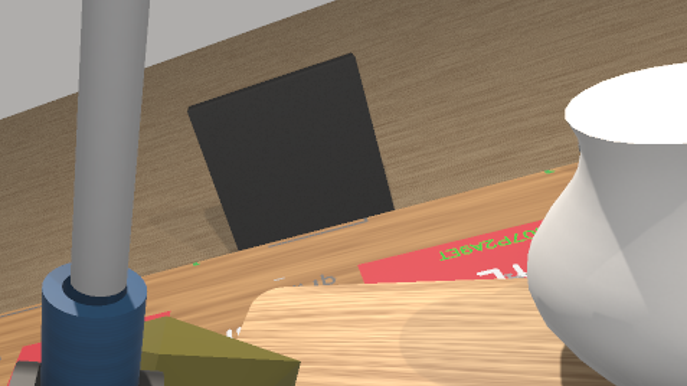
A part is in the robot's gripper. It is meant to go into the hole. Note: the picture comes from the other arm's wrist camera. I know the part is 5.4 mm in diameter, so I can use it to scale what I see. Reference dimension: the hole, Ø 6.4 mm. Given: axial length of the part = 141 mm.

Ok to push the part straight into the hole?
Yes. It's lined up and straight, so slide it straight in.
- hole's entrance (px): [94, 287]
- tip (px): [98, 280]
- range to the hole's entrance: 6.3 cm
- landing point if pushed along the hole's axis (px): [98, 288]
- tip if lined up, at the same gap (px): [95, 279]
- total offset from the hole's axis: 0.0004 m
